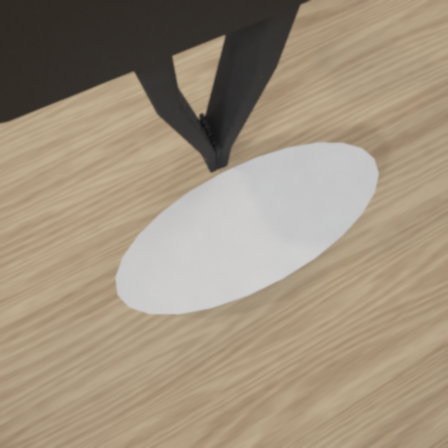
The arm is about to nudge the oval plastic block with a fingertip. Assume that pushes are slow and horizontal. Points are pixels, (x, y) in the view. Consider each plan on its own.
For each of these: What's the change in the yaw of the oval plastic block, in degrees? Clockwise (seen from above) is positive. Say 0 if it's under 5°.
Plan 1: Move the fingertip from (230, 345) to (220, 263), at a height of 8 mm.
15
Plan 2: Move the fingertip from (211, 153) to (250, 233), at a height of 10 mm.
0
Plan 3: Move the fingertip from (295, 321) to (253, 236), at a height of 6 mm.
0
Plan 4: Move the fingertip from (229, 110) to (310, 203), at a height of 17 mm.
31
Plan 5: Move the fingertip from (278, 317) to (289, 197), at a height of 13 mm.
-27
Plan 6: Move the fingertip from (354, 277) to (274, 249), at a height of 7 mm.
0
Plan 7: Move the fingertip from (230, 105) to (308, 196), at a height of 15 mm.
28
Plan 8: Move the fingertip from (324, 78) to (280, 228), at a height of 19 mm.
26
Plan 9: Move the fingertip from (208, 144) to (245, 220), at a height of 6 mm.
0
